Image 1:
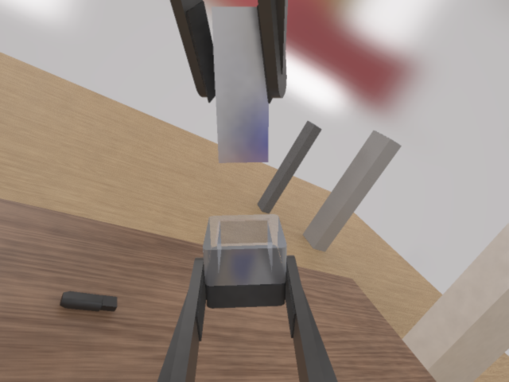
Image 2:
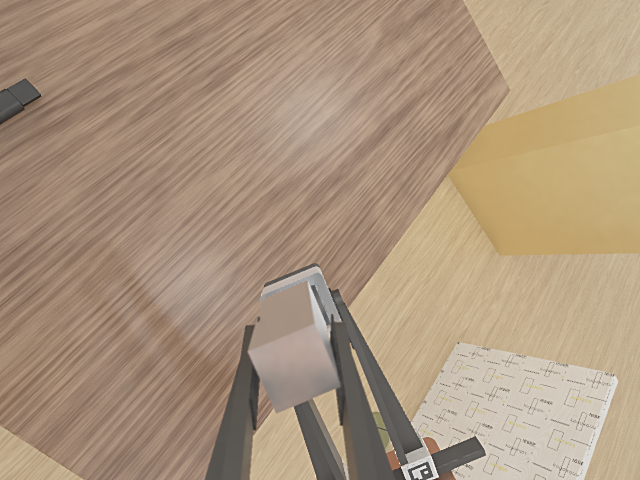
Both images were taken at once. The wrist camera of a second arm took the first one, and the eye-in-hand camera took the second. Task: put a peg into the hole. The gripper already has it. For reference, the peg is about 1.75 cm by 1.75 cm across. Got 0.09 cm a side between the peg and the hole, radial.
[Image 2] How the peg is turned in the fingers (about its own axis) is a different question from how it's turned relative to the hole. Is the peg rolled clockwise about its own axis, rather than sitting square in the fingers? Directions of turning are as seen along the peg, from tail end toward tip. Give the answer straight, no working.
No
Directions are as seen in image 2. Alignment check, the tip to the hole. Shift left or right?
Right
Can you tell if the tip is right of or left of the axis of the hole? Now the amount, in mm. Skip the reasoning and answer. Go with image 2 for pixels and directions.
3.1 mm left
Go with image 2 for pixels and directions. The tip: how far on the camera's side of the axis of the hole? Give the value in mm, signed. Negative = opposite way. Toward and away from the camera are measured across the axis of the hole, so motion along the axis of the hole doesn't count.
9.2
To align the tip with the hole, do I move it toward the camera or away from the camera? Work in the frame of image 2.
Away
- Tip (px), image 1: (243, 157)
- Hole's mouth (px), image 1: (244, 229)
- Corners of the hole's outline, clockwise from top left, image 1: (220, 220), (267, 218), (272, 241), (217, 242)
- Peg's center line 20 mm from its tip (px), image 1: (242, 102)
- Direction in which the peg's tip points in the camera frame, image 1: [0.01, 0.95, 0.33]
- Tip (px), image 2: (294, 311)
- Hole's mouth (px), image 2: (302, 313)
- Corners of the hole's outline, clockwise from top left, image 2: (272, 302), (314, 285), (331, 325), (290, 342)
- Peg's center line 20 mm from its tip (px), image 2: (294, 329)
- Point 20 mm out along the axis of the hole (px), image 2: (303, 329)
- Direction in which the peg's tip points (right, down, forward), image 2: [-0.07, -0.12, 0.99]
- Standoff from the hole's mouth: 25.7 mm
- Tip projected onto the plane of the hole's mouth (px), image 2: (294, 293)
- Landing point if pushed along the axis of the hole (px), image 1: (244, 219)
